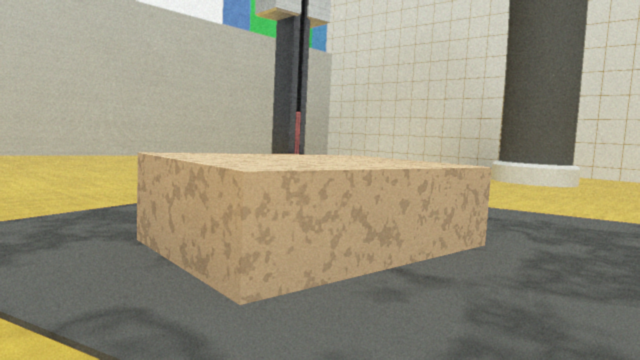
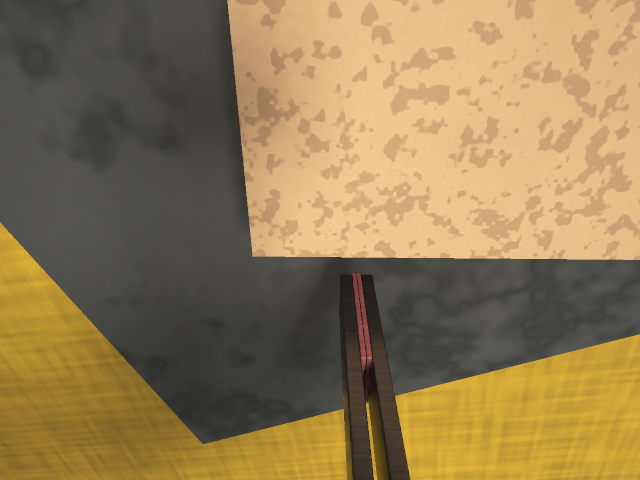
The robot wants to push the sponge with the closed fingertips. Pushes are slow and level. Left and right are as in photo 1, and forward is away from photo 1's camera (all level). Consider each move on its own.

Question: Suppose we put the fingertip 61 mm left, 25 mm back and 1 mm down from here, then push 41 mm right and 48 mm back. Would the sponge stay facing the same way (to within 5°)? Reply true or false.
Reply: false

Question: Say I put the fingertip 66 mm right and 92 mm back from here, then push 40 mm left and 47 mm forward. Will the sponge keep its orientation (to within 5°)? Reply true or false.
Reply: false

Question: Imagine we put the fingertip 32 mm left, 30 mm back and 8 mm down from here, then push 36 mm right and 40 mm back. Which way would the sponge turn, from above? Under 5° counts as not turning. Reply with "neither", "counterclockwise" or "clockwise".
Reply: counterclockwise

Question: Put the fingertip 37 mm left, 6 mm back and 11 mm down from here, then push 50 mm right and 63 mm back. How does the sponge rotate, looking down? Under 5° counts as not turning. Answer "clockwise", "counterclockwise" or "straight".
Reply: counterclockwise

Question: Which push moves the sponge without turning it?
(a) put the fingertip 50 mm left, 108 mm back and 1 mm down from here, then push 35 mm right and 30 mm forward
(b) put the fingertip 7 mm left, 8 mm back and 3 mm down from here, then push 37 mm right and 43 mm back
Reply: (a)

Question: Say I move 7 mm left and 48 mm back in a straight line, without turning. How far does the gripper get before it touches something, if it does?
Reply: About 24 mm

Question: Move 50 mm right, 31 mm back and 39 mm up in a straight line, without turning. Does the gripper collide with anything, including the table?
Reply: Yes.
